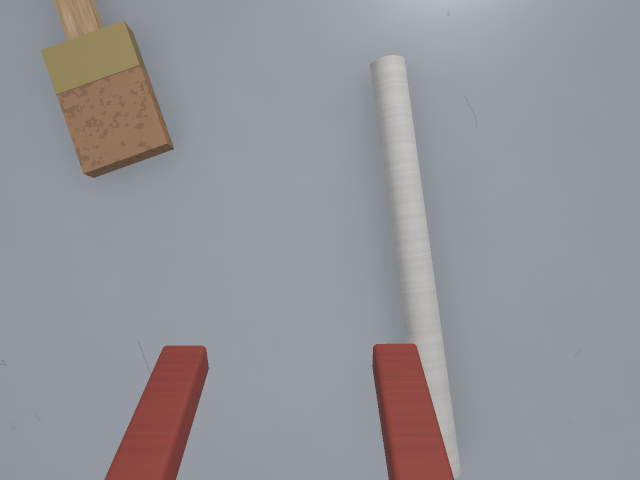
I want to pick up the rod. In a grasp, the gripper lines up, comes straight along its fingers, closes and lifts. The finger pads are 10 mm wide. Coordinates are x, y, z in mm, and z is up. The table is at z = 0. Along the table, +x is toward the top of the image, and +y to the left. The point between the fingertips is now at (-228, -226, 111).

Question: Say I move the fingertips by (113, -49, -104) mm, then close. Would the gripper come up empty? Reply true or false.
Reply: false

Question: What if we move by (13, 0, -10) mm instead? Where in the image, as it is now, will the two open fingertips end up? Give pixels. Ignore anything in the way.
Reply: (214, 314) and (369, 313)

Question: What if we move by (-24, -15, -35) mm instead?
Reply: (265, 406) and (402, 405)

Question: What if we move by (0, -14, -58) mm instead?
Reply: (269, 335) and (390, 334)

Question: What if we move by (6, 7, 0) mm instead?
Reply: (187, 339) and (351, 338)
